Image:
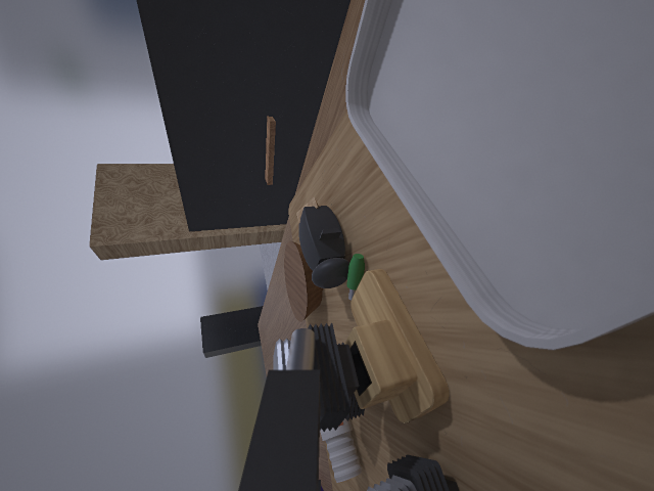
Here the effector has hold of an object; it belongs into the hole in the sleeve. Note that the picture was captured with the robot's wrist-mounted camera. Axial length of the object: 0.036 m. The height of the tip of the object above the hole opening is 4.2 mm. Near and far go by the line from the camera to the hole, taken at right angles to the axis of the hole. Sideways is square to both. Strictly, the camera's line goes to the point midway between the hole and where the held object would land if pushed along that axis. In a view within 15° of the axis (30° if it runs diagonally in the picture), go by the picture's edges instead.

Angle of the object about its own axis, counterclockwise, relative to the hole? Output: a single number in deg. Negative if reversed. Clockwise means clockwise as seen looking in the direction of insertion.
4
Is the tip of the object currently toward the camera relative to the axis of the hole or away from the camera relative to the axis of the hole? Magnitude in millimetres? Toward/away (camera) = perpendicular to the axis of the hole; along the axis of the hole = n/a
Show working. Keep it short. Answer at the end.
Tip at (348, 373), hole at (357, 368)
Gap along the axis ≈ 4.2 mm
Pushed straight in, it lands at (356, 371)
Its miss has a component of 1.7 px away from the camera
Scale that way ≈ 0.74 px/mm
Offset = 1.7 / 0.74 = 2.3 mm
Answer: 2.3 mm away
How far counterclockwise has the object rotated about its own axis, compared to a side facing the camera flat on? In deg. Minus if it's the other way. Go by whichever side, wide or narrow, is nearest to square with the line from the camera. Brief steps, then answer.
Across its tip, its midline runs from (344, 354) to (353, 393)
Square to the camera, that would run from (346, 352) to (351, 395)
So it's rolled about 21° counterclockwise
Answer: 21
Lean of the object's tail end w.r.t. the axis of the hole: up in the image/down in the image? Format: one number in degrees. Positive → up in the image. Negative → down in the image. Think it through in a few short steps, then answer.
Tip at (348, 373)
10 mm back along its center line: (329, 375)
If it were straight, that would be at (330, 378)
The difference has a component of 3.4 px up in the image
At about 2.2 px/mm, that's 3.4 / 2.2 = 1.5 mm
Its tail end leans asin(1.5 / 10) = 9° that way, so its tip points down in the image
Answer: 9
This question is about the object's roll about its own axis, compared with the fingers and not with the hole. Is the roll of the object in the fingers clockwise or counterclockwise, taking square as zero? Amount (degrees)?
25° clockwise
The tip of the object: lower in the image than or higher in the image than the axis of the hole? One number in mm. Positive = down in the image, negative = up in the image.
0.9
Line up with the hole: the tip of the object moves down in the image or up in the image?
up
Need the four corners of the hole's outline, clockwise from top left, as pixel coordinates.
(355, 340), (372, 383), (359, 396), (344, 356)
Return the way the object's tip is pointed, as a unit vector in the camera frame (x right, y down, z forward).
[0.96, 0.02, 0.27]
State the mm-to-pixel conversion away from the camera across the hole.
0.8
